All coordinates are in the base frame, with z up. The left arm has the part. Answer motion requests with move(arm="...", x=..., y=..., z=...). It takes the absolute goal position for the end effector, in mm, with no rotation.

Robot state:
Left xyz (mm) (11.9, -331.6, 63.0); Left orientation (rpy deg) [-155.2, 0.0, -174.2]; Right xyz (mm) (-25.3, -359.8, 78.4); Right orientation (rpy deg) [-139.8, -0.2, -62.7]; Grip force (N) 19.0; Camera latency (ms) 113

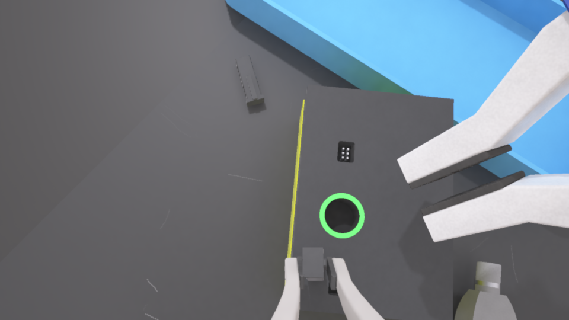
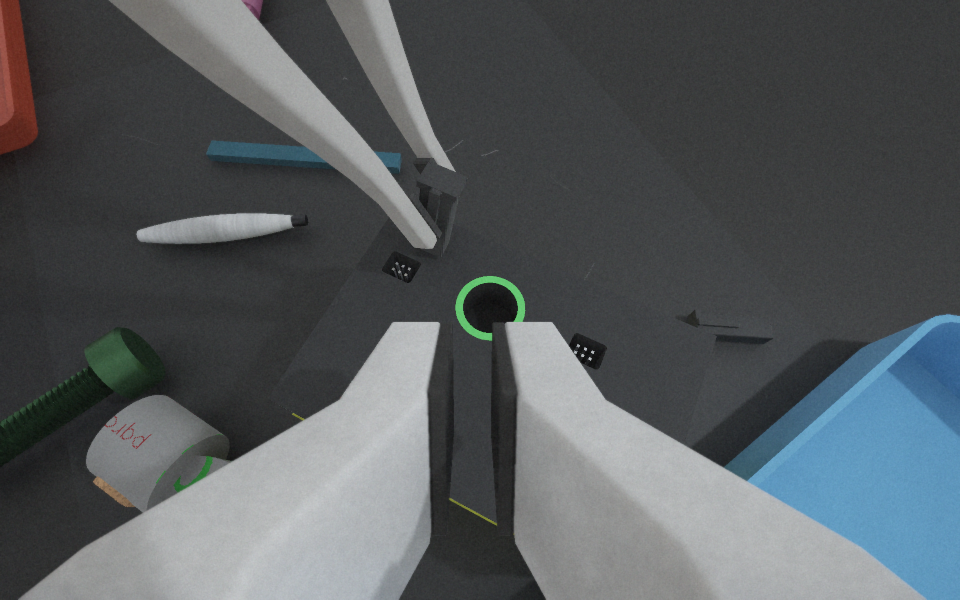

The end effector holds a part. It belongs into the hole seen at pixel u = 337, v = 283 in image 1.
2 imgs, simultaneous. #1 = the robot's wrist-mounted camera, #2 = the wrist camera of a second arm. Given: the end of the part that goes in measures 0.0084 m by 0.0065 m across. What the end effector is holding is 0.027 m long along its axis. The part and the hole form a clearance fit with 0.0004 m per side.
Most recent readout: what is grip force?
19.0 N
